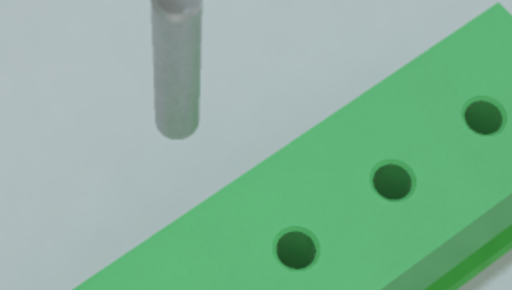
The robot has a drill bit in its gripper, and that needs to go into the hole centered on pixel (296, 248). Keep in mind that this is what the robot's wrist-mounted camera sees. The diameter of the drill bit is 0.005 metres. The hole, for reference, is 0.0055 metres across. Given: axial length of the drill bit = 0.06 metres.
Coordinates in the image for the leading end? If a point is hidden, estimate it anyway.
[177, 121]

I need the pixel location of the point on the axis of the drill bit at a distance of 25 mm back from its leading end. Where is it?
[176, 7]

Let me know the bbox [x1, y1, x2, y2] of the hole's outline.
[276, 229, 316, 267]

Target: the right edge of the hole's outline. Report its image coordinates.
[316, 251]

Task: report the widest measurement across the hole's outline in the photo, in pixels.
40 px

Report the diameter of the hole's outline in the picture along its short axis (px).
38 px

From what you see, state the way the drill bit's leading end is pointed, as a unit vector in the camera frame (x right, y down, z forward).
[0.00, 0.52, 0.85]

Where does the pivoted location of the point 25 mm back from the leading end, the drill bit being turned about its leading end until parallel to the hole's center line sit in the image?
[176, 7]

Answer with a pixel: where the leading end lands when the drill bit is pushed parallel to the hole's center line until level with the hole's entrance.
[177, 244]

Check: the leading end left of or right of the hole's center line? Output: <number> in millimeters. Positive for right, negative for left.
-16

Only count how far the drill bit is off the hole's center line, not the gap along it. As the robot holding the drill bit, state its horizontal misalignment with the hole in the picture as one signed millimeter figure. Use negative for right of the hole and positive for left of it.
+16 mm
